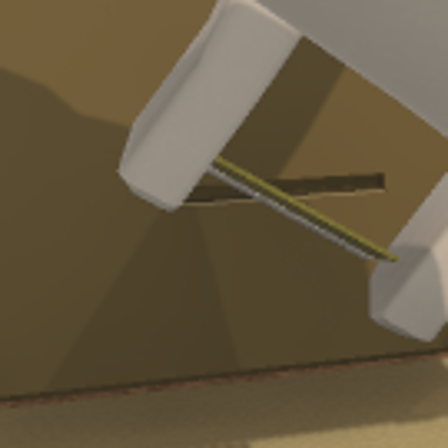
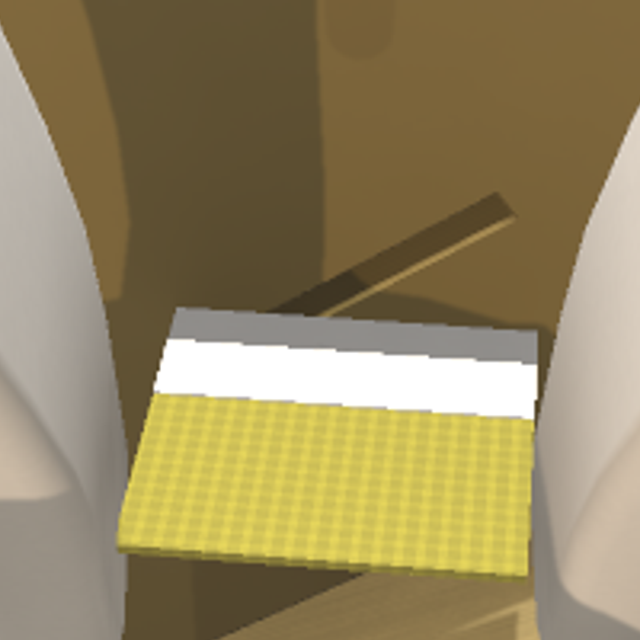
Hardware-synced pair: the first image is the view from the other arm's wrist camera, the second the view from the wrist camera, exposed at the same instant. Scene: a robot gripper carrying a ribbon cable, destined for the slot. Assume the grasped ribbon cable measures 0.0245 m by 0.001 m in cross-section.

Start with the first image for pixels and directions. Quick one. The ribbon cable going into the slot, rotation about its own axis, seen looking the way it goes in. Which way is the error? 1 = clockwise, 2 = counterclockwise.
1
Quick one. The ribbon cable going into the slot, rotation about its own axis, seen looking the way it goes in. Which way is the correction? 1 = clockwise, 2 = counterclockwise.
2
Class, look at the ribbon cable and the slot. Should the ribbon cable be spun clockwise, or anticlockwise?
anticlockwise
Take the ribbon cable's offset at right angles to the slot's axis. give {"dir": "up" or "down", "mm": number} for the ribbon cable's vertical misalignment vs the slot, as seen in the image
{"dir": "down", "mm": 2}
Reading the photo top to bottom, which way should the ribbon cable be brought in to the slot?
Toward the top
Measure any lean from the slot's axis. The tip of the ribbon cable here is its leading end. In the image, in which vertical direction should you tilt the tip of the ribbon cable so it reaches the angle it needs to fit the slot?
Up
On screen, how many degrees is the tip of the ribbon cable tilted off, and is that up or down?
8°, down
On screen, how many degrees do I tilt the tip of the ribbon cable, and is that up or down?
8°, up
